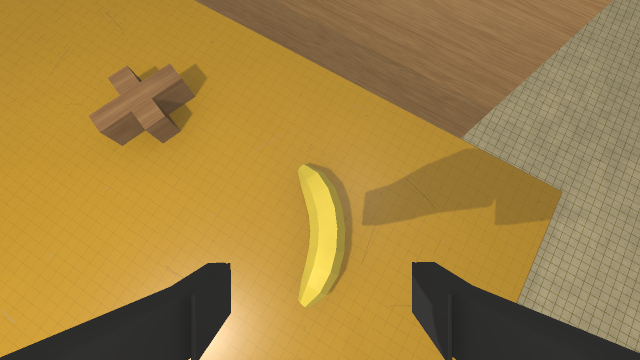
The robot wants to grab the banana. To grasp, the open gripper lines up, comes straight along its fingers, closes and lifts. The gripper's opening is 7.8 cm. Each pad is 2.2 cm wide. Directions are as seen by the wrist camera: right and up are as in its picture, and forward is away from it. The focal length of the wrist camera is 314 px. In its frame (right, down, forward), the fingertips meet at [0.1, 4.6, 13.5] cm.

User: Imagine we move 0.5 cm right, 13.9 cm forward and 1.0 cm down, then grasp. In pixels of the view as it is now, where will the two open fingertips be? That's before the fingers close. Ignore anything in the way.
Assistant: [282, 244] and [371, 244]

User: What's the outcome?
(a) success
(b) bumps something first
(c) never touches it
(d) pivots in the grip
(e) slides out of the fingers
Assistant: a
